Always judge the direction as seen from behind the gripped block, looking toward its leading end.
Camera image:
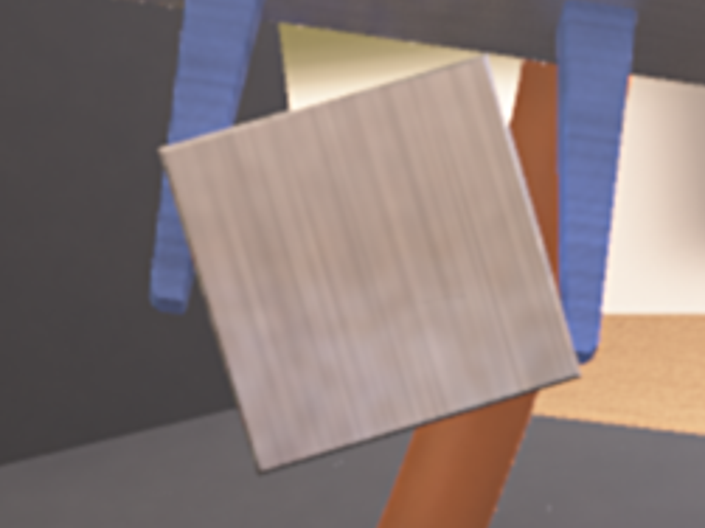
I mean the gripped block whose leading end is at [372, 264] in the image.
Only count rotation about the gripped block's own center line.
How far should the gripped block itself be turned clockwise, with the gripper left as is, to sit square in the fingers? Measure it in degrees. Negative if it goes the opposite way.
-24.2
